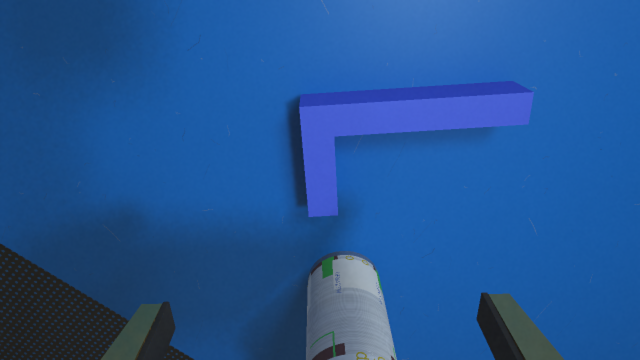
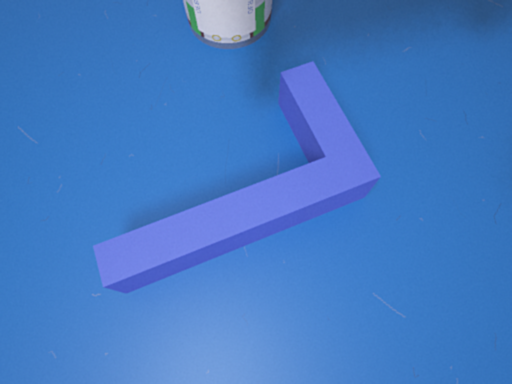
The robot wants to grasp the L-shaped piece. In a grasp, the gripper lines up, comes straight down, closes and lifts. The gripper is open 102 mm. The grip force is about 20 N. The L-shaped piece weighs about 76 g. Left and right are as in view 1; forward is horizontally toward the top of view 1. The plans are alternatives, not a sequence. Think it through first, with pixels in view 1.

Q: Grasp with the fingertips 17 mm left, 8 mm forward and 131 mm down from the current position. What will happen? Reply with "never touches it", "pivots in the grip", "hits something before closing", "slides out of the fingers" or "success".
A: Open fingertips: [208, 146] and [375, 141]
Their height above the table: 8 mm
Way in: clear.
The fingers overlap it by 19 mm from their tips.
Width at the pads: 17 mm
Once gripped, the pads press on it head-on.
Weight: about 76 g
Center of mass: [383, 127], 39 mm horizontally from the middle of where it's gripped
The pads can hold that.
Answer: success

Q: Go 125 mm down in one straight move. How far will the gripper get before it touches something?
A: Path of the gripper's tip: [325, 310] to [320, 160]
Height above the table: 139 mm to 14 mm
Nothing is in the way.
Answer: All the way

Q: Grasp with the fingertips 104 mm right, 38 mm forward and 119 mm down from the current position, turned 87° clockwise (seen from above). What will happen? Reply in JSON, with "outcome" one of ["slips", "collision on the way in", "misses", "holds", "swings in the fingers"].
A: Open fingertips: [520, 1] and [498, 183]
Their height above the table: 20 mm
Way in: clear.
The fingers overlap it by 7 mm from their tips.
Width at the pads: 17 mm
Once gripped, the pads press on it head-on.
Weight: about 76 g
Center of mass: [383, 127], 69 mm horizontally from the middle of where it's gripped
The pads can hold that.
Answer: {"outcome": "holds"}

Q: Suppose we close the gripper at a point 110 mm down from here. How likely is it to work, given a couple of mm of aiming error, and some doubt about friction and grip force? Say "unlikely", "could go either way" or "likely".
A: Open fingertips: [232, 173] and [410, 167]
Their height above the table: 29 mm
Way in: clear.
Between the pads: nothing. They close 3 mm short of it.
Answer: unlikely

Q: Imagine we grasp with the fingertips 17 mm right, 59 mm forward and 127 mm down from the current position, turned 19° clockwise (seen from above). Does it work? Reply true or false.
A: Open fingertips: [261, 30] and [438, 86]
Their height above the table: 12 mm
Way in: a finger hits the L-shaped piece at [443, 97].
Answer: false

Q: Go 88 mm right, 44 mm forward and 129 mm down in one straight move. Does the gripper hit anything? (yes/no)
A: Path of the gripper's tip: [325, 310] to [475, 85]
Height above the table: 139 mm to 10 mm
After 143 mm, a finger hits the L-shaped piece at [366, 115].
Answer: yes
